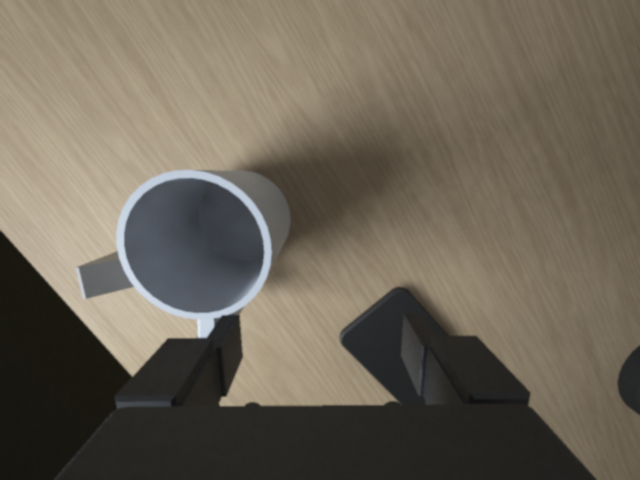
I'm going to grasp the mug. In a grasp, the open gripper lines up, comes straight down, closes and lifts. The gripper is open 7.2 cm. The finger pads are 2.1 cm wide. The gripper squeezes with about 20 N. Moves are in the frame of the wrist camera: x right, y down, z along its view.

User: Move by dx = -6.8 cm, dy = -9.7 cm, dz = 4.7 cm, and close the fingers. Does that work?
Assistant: No.
